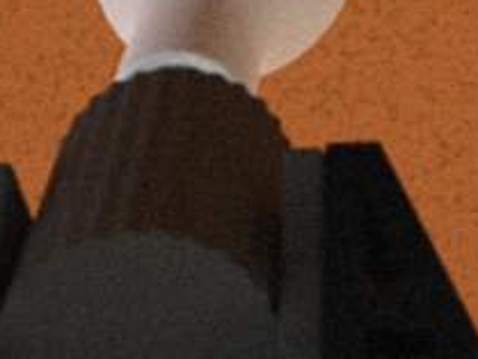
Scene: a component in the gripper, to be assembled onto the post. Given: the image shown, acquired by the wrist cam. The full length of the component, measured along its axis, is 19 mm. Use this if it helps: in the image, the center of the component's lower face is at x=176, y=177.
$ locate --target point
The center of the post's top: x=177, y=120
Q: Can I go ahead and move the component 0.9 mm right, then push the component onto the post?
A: Not yet. That move goes the wrong way. Shift the component 0.9 mm left. Then slide it straight on.

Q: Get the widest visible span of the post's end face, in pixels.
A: 146 px

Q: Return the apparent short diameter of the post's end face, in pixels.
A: 134 px

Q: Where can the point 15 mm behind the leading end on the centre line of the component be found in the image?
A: x=149, y=316

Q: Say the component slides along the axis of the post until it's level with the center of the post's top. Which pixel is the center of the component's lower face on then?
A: x=191, y=119

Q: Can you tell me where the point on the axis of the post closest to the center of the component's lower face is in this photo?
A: x=162, y=178

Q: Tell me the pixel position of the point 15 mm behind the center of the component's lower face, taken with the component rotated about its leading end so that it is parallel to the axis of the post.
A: x=142, y=315
